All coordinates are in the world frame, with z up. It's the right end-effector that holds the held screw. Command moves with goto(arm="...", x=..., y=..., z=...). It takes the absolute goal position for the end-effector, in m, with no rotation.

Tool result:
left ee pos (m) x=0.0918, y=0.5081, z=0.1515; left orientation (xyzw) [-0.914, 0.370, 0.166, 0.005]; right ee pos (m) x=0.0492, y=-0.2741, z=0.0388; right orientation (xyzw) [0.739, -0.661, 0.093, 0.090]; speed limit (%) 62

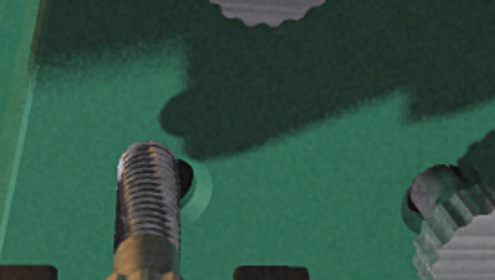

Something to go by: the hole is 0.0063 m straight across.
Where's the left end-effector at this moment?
x=0.0918, y=0.5081, z=0.1515

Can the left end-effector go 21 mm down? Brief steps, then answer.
Now at x=0.0918, y=0.5081, z=0.1515
Move by x=0.0000, y=0.0000, z=-0.0210
x: 0.0918 + 0.0000 = 0.0918
y: 0.5081 + 0.0000 = 0.5081
z: 0.1515 - 0.0210 = 0.1305
Final answer: goto(arm="left", x=0.0918, y=0.5081, z=0.1305)
